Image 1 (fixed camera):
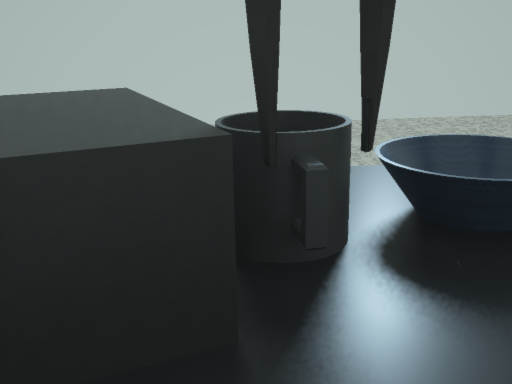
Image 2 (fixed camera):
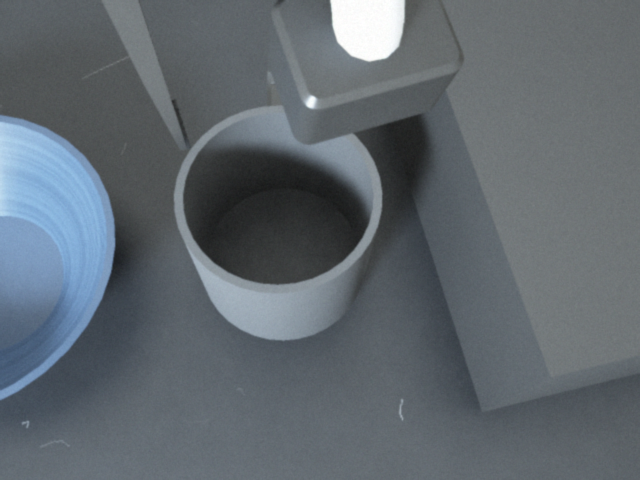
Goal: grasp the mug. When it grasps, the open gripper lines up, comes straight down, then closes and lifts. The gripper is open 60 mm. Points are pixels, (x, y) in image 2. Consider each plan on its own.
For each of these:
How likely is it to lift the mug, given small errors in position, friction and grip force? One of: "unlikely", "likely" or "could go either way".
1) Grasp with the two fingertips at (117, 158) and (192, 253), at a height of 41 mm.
unlikely
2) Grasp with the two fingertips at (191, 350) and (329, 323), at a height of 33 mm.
unlikely
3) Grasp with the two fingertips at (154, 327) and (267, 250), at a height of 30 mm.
likely
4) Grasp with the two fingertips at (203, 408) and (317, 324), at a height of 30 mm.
unlikely
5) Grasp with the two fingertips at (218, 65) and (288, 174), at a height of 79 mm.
unlikely
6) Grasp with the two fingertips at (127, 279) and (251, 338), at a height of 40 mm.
unlikely
